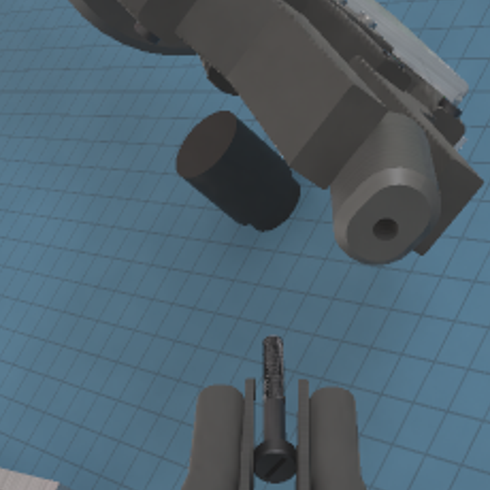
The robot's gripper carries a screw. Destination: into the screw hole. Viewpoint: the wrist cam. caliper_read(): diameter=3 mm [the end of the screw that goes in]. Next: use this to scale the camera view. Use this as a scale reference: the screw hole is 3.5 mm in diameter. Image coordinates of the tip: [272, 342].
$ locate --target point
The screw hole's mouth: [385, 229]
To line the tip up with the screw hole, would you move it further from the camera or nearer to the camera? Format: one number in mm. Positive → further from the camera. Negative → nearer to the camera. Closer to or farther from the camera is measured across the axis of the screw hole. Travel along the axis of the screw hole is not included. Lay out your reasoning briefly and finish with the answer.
Tip at [272, 342], screw hole at [385, 229]
Gap along the axis ≈ 1.9 mm
Pushed straight in, it lands at [272, 335]
Its miss has a component of 97.8 px further from the camera
Scale that way ≈ 6.02 px/mm
Offset = 97.8 / 6.02 = 16.2 mm
Answer: -16.2
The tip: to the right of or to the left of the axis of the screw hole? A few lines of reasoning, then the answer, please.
Tip at [272, 342], screw hole at [385, 229]
Gap along the axis ≈ 1.9 mm
Pushed straight in, it lands at [272, 335]
Its miss has a component of 119.9 px to the left
Scale that way ≈ 7.13 px/mm
Offset = 119.9 / 7.13 = 16.8 mm
Answer: Left
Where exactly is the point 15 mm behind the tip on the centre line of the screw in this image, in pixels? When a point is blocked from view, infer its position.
[274, 407]
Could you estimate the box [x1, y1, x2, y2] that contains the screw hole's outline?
[372, 218, 398, 240]
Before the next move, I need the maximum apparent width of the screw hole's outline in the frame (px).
26
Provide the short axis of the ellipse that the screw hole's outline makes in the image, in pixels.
22
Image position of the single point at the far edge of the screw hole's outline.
[386, 240]
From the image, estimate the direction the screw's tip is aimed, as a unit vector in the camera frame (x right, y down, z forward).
[-0.06, -0.58, 0.81]
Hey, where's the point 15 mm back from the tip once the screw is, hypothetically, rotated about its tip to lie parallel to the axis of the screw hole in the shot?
[273, 407]
